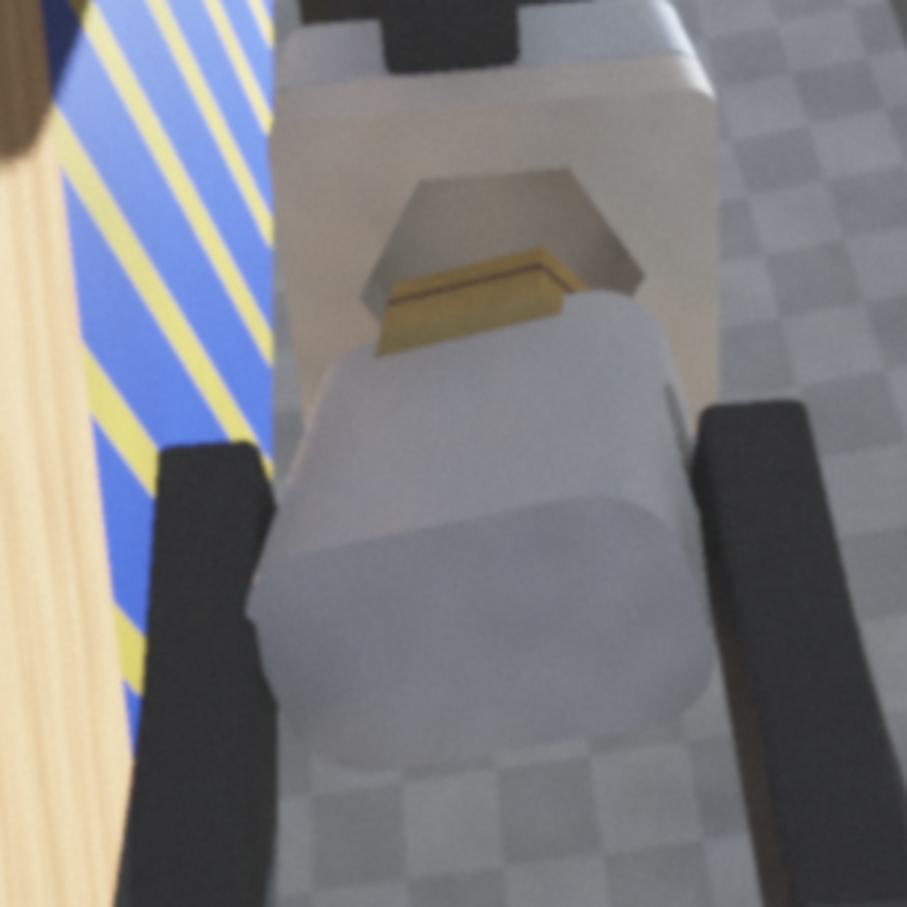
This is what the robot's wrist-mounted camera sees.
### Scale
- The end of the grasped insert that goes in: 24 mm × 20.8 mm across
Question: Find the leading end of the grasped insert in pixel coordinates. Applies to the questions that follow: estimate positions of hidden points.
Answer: (506, 373)
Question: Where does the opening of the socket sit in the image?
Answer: (501, 286)
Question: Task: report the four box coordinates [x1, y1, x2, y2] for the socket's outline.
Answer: [365, 169, 637, 395]
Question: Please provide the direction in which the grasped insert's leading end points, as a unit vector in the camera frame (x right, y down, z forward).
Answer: [0.13, -0.40, 0.91]
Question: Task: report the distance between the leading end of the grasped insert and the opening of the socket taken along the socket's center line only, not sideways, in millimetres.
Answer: 9.0 mm
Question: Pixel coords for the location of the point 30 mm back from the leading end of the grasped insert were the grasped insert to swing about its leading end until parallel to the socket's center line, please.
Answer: (536, 627)
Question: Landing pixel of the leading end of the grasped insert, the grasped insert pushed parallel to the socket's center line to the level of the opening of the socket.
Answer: (500, 317)
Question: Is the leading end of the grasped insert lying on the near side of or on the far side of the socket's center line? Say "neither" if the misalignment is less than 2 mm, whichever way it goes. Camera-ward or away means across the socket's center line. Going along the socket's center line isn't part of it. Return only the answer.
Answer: Far side
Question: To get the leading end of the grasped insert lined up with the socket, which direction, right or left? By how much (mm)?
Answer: Right, 0.4 mm
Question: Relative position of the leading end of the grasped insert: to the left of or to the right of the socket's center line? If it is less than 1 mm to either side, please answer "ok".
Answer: ok
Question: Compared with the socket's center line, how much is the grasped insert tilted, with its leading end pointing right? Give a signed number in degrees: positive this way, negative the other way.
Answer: 6
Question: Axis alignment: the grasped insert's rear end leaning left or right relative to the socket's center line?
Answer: Left
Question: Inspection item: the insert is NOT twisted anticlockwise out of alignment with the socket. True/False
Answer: False
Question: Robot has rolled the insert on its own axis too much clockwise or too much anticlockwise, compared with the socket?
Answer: anticlockwise
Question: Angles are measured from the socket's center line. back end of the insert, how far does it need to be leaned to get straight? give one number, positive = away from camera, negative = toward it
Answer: +5°
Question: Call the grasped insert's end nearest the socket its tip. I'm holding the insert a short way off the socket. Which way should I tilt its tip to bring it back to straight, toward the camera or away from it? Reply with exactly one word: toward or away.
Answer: toward
